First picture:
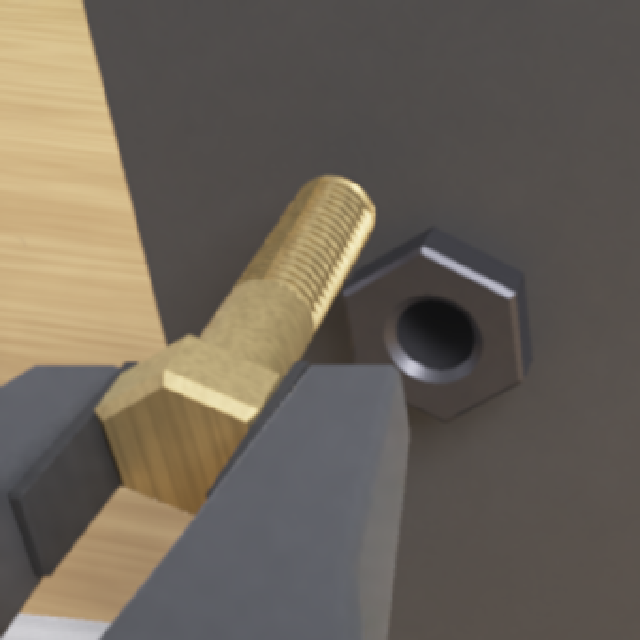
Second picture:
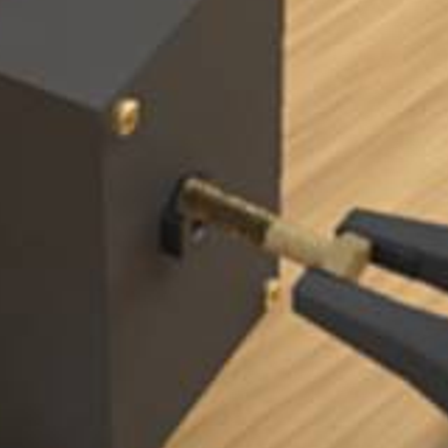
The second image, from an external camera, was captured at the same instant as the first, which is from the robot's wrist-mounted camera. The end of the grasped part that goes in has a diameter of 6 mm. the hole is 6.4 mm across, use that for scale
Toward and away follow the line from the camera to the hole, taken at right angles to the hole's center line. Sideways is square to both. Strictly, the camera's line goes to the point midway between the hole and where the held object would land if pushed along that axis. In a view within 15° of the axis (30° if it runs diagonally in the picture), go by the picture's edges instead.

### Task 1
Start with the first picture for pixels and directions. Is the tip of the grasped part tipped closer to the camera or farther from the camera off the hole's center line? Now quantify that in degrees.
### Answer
4 deg closer

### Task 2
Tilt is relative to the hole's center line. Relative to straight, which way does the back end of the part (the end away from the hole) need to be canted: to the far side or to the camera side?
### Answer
Camera side

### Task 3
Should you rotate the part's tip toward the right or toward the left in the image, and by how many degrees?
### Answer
Toward the right, 2°

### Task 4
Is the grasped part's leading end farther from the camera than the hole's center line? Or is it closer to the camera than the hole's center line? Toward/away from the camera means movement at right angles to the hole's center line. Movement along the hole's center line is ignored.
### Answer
closer

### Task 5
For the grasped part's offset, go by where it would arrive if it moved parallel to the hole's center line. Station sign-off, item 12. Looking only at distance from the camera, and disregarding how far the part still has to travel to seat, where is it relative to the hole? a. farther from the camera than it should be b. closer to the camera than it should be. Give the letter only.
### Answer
b

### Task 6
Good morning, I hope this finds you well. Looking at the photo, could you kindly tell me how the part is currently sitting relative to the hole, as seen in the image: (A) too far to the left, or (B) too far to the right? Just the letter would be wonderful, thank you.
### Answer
A

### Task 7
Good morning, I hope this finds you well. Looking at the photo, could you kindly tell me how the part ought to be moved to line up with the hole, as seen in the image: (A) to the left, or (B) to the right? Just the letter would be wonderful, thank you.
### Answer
B
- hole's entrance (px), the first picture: (433, 339)
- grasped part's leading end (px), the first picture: (336, 210)
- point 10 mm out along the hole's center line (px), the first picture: (403, 399)
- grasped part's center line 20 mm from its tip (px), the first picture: (252, 345)
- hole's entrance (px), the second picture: (202, 219)
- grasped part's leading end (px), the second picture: (186, 194)
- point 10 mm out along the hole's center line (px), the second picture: (253, 239)
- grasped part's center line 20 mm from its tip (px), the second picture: (291, 241)
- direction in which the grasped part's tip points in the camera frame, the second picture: [-0.90, -0.39, 0.20]
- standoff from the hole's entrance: 0.4 mm
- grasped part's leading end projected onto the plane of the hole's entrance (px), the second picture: (184, 193)
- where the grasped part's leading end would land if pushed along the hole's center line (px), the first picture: (338, 208)
